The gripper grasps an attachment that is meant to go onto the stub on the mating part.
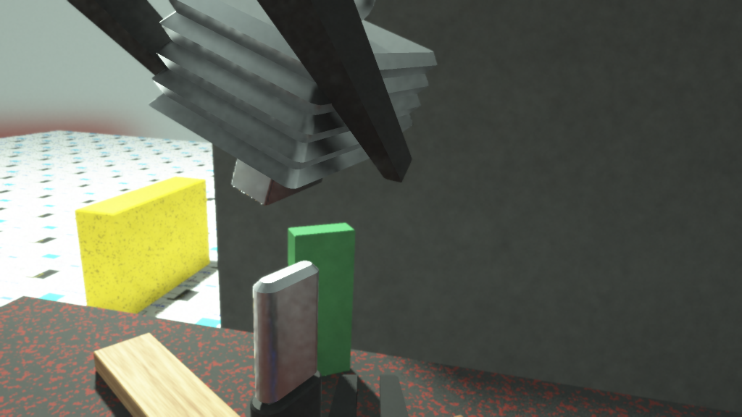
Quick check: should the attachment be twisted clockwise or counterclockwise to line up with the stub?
clockwise
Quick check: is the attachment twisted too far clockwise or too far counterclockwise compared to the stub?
counterclockwise
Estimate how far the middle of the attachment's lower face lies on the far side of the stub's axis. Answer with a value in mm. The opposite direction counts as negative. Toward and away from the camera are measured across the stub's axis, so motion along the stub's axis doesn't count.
9.2
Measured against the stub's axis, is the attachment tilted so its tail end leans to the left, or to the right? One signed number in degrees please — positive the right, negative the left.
14.3
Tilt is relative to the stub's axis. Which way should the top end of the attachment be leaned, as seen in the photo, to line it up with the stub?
Left
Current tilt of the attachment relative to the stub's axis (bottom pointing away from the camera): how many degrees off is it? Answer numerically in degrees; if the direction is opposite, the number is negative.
14.7
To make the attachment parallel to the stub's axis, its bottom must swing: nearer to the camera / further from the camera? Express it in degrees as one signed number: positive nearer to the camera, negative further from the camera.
14.7
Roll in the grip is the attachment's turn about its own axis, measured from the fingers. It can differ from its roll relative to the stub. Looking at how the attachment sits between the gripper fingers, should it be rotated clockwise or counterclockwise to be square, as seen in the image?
Clockwise
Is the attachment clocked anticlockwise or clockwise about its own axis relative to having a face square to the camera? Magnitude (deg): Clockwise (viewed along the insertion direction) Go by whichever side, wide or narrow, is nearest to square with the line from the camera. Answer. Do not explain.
30.9° clockwise
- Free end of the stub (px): (287, 271)
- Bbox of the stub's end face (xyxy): [261, 261, 310, 282]
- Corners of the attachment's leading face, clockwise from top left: (229, 184), (290, 164), (322, 182), (265, 207)
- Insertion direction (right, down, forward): [-0.04, 0.96, 0.28]
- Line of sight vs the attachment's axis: 62.9°
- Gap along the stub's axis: 21.0 mm
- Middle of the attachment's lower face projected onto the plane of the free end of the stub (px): (279, 258)
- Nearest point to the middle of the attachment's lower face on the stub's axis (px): (287, 192)
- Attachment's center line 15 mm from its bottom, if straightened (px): (278, 126)
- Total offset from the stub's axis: 9.4 mm
